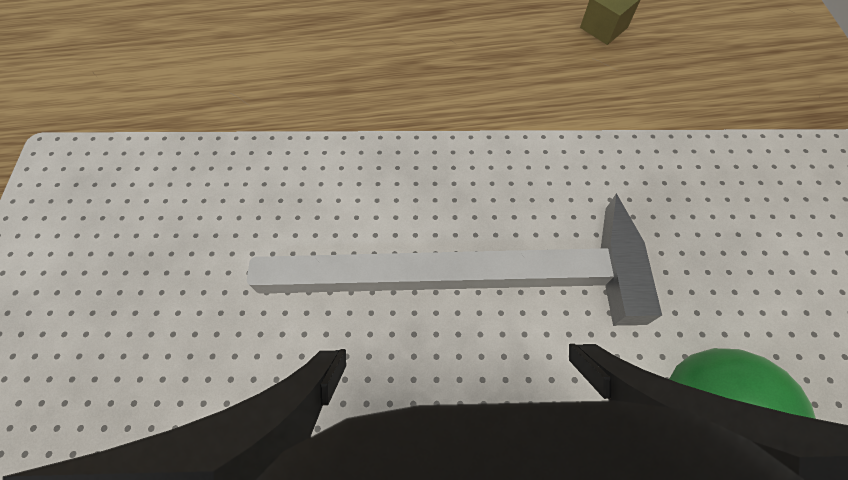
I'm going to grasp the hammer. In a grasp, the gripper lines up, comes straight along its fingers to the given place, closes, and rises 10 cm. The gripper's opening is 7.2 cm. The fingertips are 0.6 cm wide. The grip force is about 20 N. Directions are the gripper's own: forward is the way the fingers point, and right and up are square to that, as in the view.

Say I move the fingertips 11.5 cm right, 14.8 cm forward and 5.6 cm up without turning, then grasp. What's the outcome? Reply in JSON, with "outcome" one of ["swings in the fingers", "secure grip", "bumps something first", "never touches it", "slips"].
{"outcome": "never touches it"}

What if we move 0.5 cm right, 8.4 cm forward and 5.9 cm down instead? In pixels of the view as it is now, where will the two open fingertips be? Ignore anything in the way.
(386, 416) and (527, 412)

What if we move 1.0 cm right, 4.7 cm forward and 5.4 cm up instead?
(383, 191) and (557, 187)

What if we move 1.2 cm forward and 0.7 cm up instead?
(351, 327) and (557, 322)

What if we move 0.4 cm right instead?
(359, 357) and (582, 351)

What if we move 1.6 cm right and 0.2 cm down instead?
(396, 362) and (618, 356)

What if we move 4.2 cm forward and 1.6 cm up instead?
(361, 286) and (537, 281)

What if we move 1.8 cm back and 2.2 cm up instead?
(333, 302) and (587, 296)

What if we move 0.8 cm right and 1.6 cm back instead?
(365, 375) and (614, 369)
